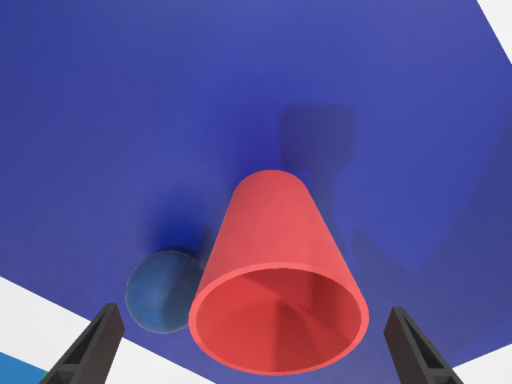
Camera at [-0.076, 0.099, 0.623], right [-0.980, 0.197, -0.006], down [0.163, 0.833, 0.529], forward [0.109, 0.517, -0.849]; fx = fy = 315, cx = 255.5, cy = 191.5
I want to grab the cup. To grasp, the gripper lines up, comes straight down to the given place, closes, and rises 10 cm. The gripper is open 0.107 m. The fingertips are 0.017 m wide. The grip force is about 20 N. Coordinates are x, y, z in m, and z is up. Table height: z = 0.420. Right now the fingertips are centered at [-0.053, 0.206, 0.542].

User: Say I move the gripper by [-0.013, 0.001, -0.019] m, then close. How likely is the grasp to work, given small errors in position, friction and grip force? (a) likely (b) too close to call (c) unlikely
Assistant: b

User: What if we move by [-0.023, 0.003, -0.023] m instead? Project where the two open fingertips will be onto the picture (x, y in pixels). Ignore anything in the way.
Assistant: [189, 271] and [422, 274]

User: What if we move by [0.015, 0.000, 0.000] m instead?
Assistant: [86, 321] and [349, 324]
